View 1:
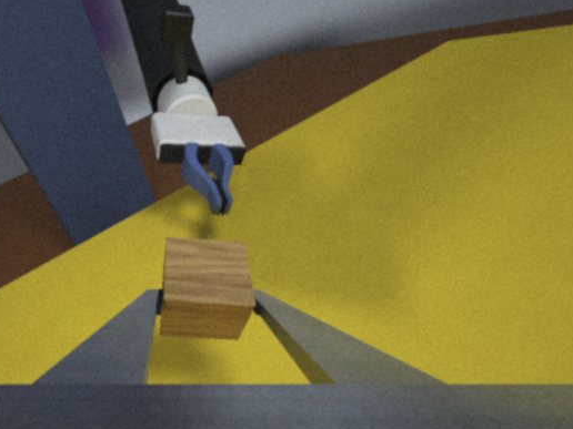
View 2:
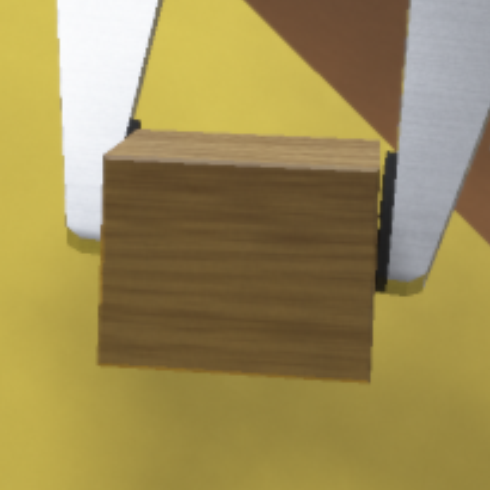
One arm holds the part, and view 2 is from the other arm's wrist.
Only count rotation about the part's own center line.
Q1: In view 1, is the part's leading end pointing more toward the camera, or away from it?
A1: Away
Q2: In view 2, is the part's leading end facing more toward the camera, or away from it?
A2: Toward
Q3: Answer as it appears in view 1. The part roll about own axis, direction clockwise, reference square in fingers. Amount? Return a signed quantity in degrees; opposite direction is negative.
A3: 5
